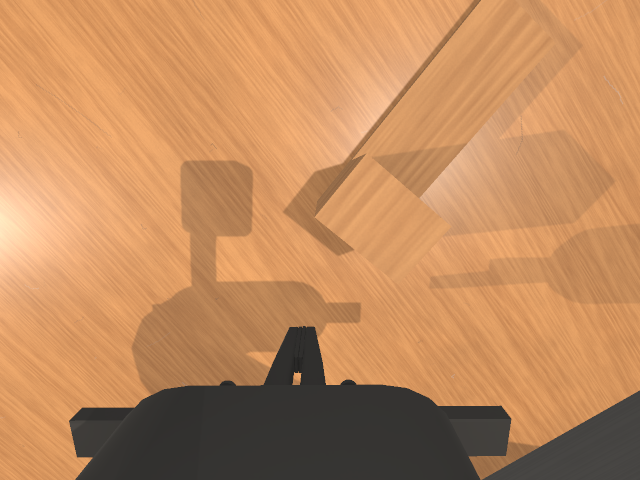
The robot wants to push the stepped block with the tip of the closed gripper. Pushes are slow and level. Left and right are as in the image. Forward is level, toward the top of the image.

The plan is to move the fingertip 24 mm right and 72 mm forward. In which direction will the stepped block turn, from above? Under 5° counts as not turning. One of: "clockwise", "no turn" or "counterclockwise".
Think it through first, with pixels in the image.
The push goes from (302, 333) to (356, 181).
In the image, it goes mostly up.
The center of mass is at (402, 164). Projected to the push's height, it's at (418, 162).
The push's line passes left of the center of mass.
Pushing up, left of the center of mass, turns it clockwise.
Answer: clockwise

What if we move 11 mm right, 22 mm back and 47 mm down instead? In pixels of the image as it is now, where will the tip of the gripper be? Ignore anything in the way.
(324, 327)
